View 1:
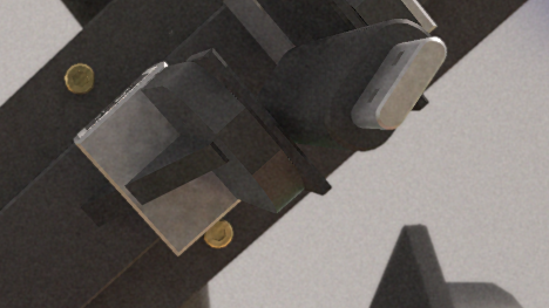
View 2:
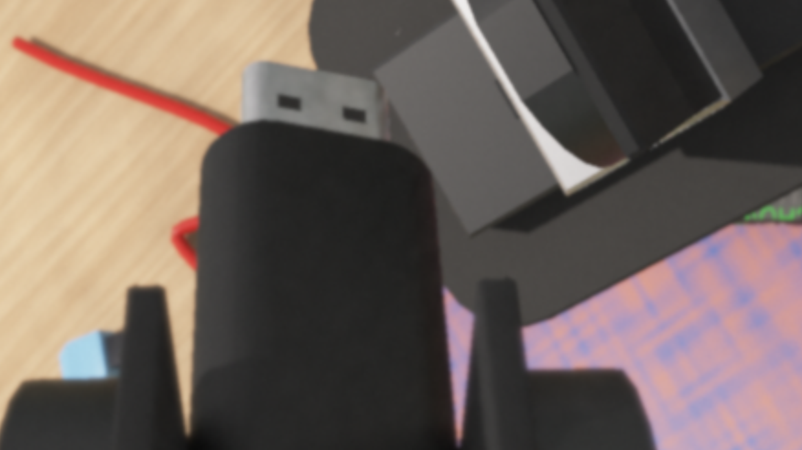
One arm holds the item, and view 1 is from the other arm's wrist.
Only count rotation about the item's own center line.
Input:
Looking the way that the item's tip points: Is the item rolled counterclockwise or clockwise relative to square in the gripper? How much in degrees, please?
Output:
16° clockwise
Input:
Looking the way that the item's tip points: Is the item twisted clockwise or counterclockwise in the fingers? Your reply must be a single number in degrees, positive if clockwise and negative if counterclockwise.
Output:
16
